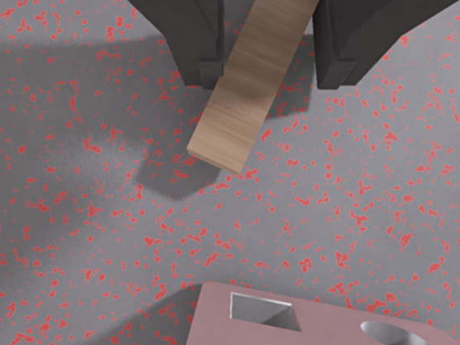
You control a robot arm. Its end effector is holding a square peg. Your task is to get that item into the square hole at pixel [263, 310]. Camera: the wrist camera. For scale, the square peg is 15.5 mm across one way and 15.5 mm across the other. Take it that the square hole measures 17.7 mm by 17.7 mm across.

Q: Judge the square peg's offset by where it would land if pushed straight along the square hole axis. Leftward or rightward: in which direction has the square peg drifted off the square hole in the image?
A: Leftward

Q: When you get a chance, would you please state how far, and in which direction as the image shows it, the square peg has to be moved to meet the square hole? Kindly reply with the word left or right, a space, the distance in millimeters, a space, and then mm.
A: right 21.6 mm

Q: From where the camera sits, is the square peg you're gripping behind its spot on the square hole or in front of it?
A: Behind

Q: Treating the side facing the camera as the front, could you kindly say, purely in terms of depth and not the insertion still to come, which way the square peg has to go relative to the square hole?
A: Toward the front

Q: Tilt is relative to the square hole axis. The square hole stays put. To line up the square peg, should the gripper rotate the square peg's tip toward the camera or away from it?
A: Rotate the tip 2° away from the camera.

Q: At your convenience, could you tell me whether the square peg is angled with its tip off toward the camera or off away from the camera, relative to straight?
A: Toward

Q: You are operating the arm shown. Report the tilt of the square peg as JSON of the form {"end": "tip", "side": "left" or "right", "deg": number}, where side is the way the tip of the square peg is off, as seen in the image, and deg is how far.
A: {"end": "tip", "side": "left", "deg": 14}

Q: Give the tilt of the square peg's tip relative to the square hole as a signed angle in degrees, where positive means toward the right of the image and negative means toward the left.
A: -14°

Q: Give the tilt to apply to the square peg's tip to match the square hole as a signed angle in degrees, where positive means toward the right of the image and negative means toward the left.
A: +14°
